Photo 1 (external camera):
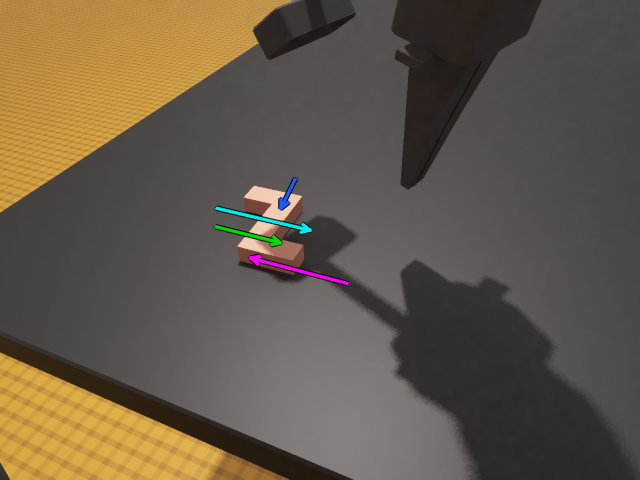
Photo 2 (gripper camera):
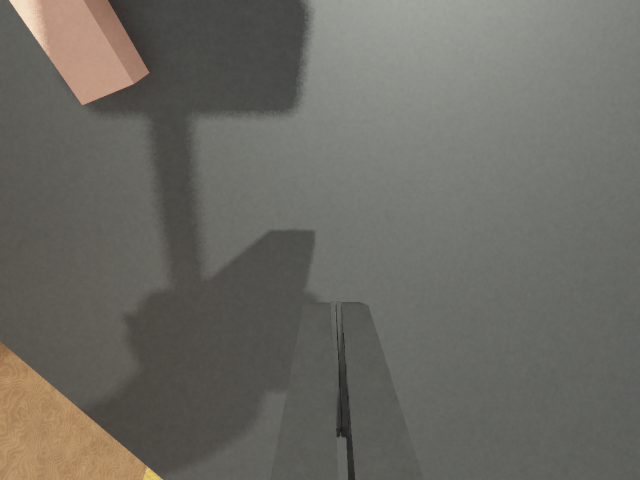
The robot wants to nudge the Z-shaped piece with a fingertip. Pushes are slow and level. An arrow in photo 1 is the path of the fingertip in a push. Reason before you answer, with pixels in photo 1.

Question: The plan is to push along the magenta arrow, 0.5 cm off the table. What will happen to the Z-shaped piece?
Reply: Center of mass: (272, 226)
Path: (347, 283) to (250, 258)
Looking along the push, its line passes 3.8 cm left of the center of mass.
Pushing on the left turns it clockwise.
Answer: It slides, and turns clockwise by about 30° (seen from above).
